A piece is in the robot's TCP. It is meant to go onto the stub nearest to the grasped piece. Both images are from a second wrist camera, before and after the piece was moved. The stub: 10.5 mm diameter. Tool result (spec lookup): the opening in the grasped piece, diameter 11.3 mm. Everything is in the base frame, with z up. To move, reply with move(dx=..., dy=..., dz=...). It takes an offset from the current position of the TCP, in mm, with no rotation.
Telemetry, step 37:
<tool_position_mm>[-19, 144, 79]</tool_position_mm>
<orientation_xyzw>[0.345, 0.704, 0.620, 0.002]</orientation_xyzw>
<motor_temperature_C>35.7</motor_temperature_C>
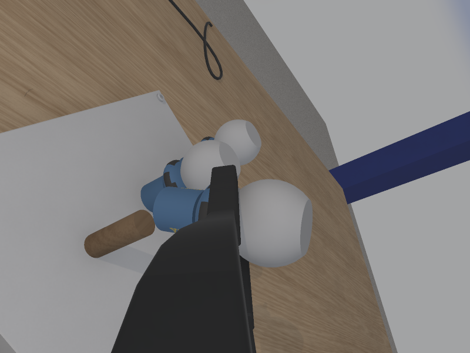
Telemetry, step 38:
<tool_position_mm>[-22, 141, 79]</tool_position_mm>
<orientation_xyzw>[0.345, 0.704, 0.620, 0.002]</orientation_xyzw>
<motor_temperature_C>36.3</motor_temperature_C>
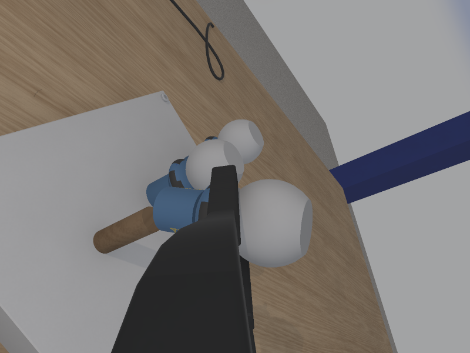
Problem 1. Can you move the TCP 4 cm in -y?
move(dx=0, dy=-40, dz=0)
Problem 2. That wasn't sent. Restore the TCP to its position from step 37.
move(dx=3, dy=3, dz=0)
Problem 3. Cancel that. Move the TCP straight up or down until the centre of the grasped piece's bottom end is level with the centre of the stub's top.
move(dx=0, dy=0, dz=-10)
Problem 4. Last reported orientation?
[0.345, 0.704, 0.620, 0.002]
